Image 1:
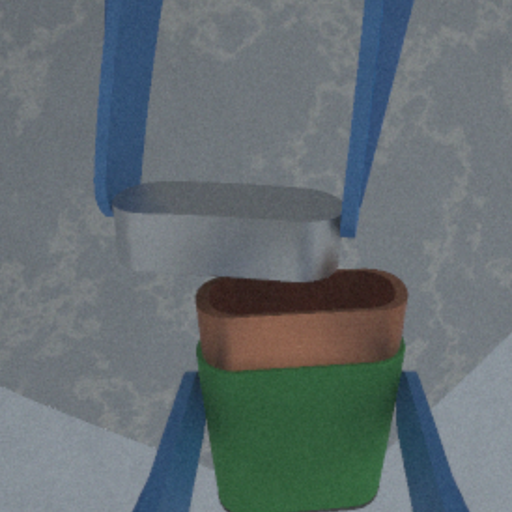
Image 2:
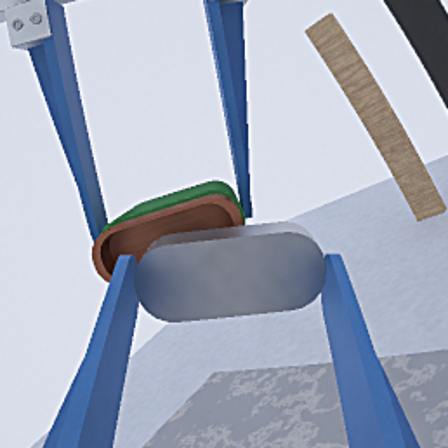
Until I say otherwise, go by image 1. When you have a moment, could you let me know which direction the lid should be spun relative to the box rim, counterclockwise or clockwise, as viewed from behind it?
Counterclockwise
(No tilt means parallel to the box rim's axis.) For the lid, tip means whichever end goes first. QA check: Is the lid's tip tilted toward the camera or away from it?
The tip is tilted 3° toward the camera.
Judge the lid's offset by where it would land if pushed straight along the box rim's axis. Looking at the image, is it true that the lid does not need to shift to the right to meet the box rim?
No
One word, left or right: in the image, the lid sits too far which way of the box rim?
left
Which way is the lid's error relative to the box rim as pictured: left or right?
Left
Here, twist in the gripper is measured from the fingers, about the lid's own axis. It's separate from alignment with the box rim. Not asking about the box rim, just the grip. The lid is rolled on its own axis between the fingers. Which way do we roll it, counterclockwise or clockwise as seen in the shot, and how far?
Clockwise, 6°
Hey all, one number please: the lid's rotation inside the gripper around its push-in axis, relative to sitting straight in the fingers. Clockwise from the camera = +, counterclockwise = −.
-6°
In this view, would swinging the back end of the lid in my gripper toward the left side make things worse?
No
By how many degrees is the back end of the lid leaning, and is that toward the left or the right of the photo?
3°, toward the right.
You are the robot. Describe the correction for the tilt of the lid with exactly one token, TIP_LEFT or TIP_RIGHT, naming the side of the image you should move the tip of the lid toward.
TIP_RIGHT
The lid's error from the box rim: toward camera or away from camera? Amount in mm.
Away from camera, 12.4 mm.
